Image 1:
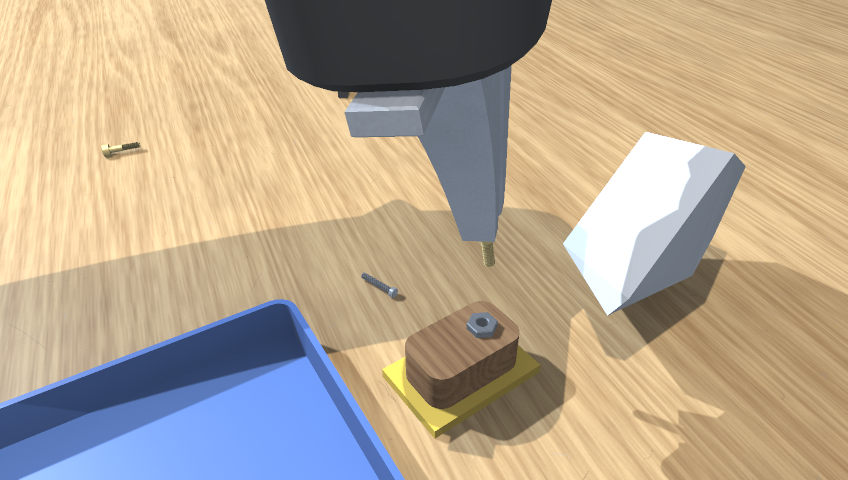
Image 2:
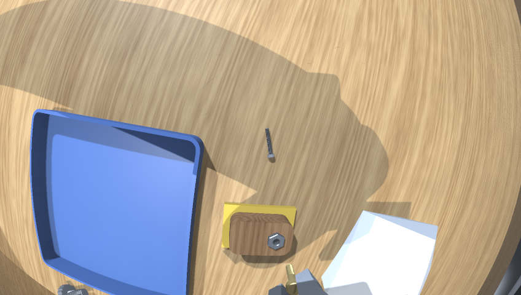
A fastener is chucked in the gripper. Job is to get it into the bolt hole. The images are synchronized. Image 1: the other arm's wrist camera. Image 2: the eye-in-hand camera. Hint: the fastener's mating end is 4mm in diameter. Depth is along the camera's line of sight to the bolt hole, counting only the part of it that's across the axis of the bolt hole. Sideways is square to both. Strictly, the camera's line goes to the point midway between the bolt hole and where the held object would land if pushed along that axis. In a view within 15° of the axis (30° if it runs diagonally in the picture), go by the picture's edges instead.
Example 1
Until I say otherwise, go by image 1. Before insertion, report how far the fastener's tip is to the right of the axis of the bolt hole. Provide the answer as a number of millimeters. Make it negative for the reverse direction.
1
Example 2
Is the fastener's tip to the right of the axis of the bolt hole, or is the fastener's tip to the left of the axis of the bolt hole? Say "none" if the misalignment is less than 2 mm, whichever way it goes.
none
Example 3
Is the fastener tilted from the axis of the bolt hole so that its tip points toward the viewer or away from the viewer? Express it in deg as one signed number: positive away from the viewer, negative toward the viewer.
2.7
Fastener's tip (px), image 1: (489, 263)
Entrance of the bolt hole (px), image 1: (482, 321)
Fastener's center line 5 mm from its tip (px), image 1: (488, 252)
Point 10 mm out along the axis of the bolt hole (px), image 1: (483, 302)
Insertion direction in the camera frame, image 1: [0.01, 0.79, 0.62]
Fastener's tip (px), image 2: (289, 266)
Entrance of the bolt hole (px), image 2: (276, 242)
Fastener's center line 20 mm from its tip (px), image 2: (294, 287)
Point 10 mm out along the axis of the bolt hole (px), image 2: (279, 250)
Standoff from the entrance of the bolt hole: 28 mm
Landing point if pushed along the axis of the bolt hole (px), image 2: (278, 242)
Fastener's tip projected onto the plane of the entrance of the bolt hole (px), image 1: (485, 320)
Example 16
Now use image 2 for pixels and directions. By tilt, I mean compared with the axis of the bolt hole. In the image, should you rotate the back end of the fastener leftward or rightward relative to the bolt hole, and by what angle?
Rightward, 5.4°
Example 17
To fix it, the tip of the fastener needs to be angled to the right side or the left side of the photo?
It needs to be angled to the left side.
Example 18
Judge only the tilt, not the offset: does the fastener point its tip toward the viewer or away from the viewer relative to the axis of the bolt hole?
Away
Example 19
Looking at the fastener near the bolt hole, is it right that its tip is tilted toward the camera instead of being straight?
No
